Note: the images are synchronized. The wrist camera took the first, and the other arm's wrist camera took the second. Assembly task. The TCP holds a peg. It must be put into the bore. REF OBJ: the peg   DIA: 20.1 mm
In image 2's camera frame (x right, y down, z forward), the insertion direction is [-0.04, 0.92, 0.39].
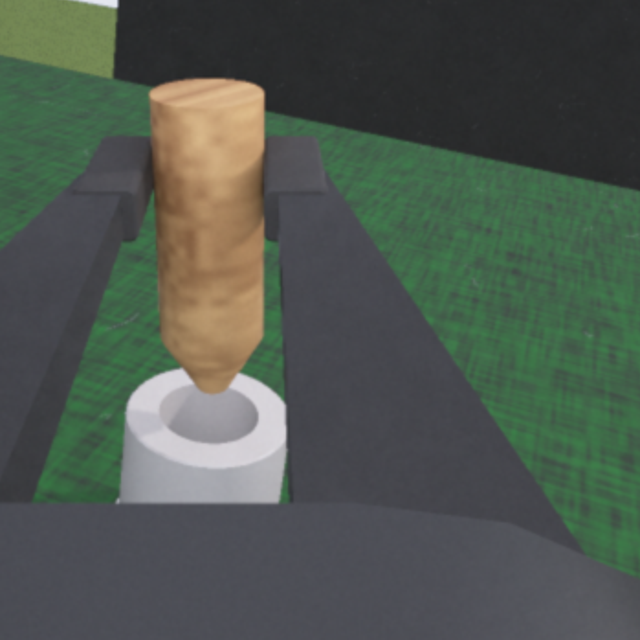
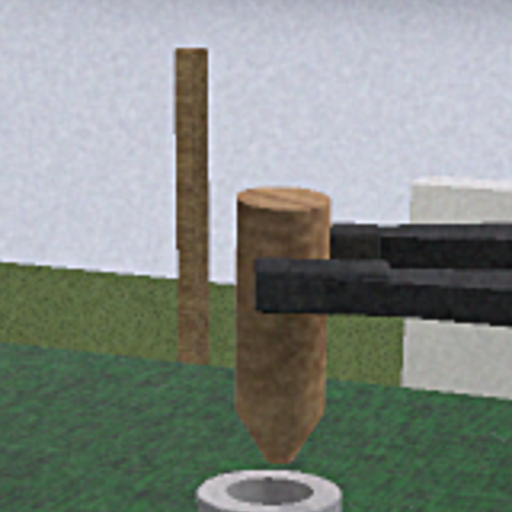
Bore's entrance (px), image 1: (209, 412)
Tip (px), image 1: (213, 384)
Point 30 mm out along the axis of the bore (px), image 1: (223, 280)
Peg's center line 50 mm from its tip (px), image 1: (207, 145)
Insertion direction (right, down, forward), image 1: [-0.11, 0.94, 0.33]
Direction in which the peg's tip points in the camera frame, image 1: [0.00, 0.94, 0.34]
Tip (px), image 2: (279, 458)
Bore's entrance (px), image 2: (269, 490)
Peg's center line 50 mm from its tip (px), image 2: (282, 243)
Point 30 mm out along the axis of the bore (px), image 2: (271, 364)
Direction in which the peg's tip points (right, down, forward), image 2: [-0.05, 0.87, 0.49]
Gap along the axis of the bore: 8 mm
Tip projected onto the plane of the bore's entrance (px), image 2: (278, 490)
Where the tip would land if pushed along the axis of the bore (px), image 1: (209, 418)
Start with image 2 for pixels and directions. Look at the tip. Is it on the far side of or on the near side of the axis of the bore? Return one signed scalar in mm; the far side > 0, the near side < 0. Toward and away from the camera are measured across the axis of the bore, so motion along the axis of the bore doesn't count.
0
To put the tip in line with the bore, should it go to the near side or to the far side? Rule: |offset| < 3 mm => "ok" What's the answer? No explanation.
ok
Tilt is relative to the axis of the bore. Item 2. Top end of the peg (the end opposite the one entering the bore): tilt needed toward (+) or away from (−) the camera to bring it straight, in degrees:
-7°
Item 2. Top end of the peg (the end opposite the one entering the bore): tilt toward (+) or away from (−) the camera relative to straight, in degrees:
7°
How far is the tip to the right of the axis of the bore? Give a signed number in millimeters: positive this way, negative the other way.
+2
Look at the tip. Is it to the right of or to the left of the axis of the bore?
Right
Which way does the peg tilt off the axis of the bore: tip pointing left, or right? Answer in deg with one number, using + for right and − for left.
0
